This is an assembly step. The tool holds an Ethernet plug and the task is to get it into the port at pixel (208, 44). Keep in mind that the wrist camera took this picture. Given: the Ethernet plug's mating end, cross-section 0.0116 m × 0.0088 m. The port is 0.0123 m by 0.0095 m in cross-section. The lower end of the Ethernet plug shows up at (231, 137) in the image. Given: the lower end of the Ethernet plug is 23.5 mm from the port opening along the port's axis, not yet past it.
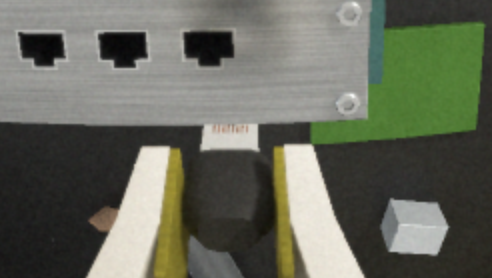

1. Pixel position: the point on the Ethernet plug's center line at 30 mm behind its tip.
(228, 219)
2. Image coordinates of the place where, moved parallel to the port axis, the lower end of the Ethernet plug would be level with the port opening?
(233, 91)
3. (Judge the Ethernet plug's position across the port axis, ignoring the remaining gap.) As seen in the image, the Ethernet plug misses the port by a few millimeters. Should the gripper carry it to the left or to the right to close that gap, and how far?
To the left, 7 mm
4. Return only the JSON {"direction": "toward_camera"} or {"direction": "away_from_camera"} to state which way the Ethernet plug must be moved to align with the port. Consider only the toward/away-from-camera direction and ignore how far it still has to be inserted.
{"direction": "toward_camera"}
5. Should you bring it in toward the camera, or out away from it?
In toward the camera
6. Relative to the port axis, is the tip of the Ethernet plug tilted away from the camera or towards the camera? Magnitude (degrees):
0 deg
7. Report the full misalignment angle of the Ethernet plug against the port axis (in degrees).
0 deg
